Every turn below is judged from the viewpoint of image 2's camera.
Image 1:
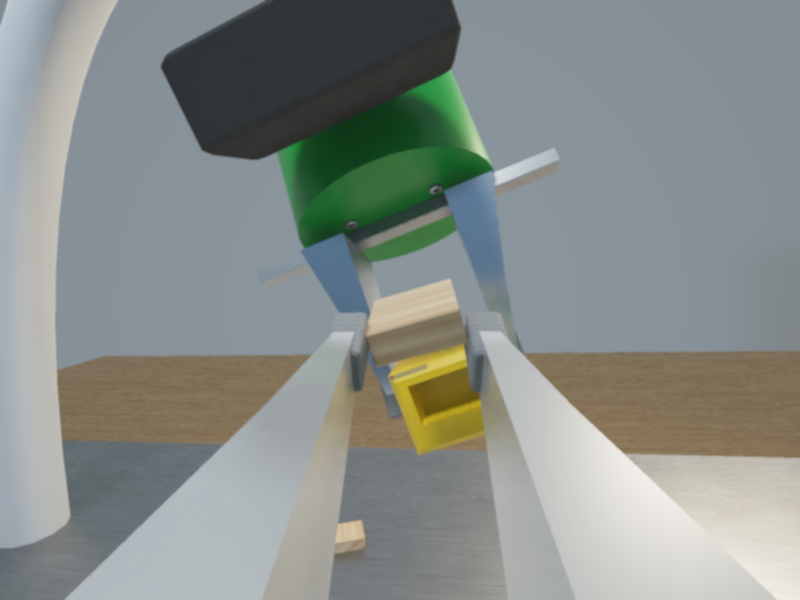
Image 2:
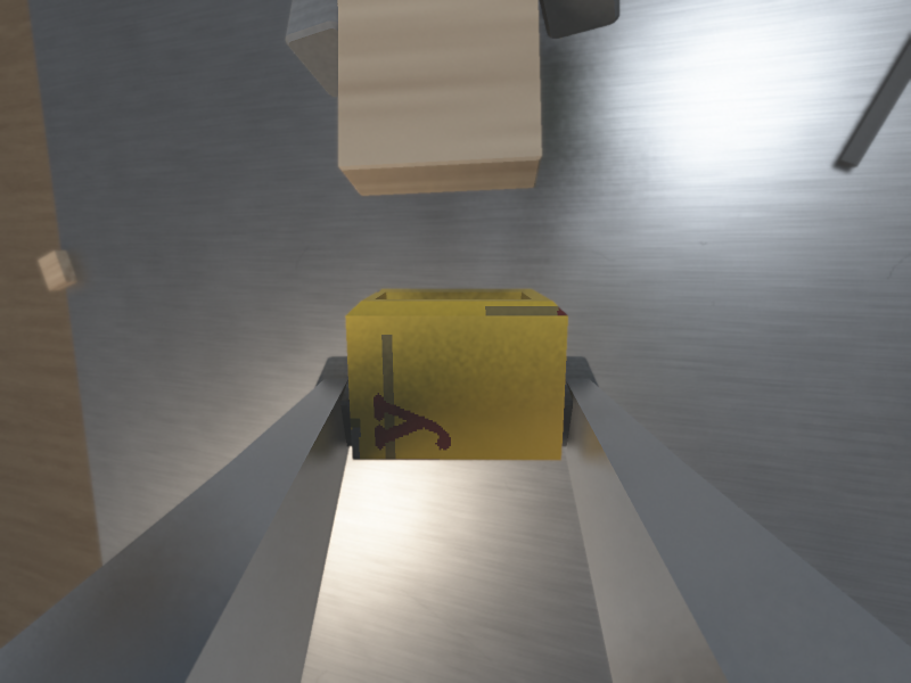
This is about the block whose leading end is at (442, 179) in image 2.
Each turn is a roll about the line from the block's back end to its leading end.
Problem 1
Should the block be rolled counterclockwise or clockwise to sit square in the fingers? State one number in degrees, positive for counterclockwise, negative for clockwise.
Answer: 17
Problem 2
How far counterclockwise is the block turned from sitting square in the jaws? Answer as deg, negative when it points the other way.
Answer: -17
